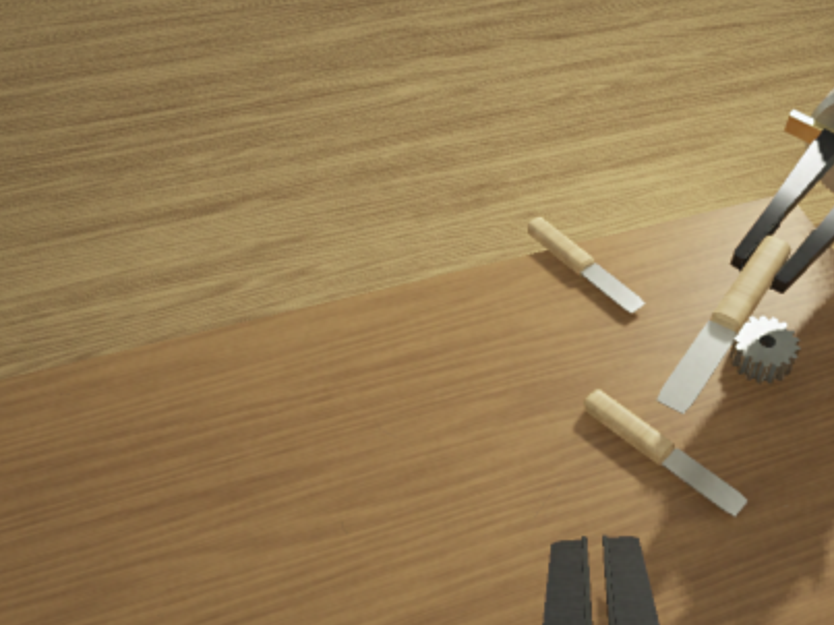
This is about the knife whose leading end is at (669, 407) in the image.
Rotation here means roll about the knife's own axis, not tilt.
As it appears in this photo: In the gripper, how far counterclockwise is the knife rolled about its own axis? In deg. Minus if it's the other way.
4
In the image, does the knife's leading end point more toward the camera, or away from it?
toward
